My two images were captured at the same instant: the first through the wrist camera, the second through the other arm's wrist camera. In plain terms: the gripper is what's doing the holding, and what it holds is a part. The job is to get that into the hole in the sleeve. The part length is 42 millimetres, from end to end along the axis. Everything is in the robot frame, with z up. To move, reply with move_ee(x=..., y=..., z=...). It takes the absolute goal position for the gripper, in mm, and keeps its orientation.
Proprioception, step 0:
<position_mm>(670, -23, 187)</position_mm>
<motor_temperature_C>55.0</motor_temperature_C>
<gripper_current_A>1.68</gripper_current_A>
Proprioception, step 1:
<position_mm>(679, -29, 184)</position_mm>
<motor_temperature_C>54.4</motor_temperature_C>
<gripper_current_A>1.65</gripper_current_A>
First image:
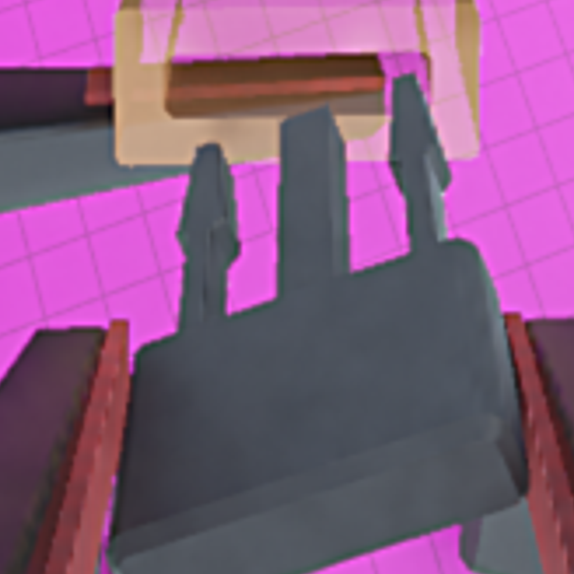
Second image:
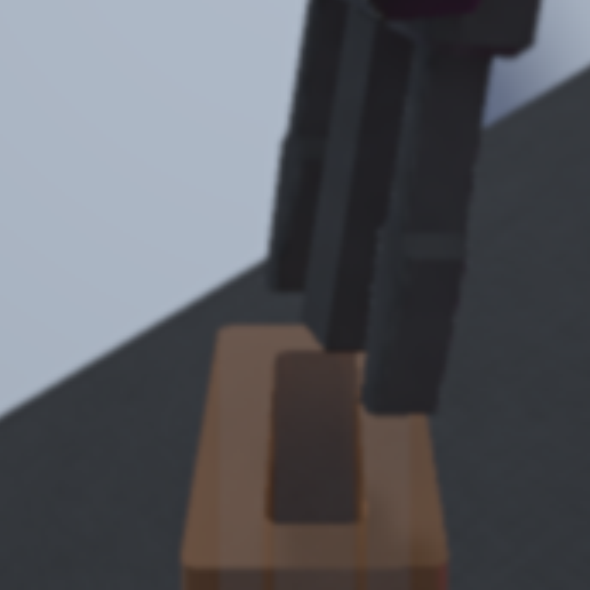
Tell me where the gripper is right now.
(679, -29, 184)

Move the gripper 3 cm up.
move_ee(x=679, y=-29, z=214)

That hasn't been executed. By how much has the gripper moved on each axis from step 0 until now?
(9, -6, -3)

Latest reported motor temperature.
54.4 C
